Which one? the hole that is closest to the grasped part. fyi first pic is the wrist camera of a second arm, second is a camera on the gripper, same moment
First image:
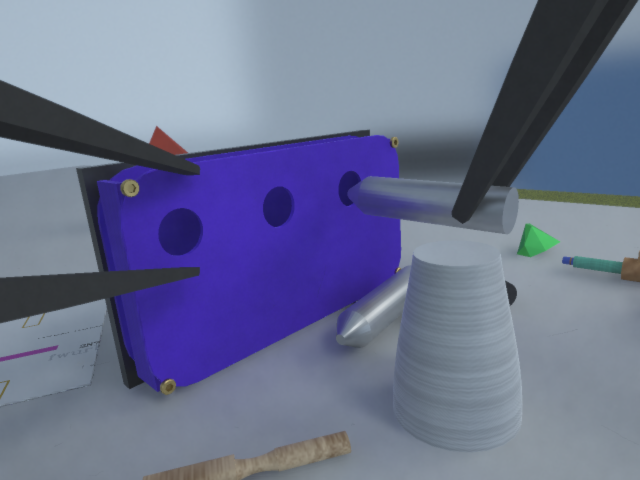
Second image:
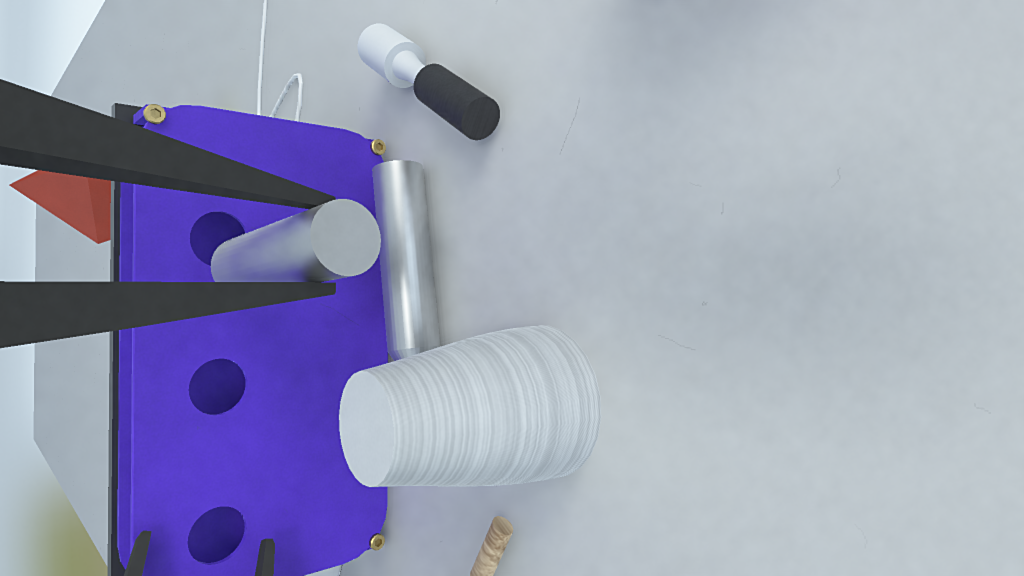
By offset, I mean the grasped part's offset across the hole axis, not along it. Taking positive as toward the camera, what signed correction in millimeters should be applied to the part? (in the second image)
-1.5 mm
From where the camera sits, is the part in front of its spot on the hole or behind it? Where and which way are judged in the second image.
in front
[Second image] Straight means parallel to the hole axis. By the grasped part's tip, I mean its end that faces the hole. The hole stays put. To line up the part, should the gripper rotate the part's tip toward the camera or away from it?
Rotate the tip 3° away from the camera.
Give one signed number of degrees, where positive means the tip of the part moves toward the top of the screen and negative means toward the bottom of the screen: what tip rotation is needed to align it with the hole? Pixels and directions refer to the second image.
5
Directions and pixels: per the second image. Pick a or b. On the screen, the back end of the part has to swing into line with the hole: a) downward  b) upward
a
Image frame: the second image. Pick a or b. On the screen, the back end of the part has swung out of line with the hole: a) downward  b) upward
b
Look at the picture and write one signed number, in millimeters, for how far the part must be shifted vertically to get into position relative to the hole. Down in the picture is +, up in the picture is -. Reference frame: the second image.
-11.0 mm
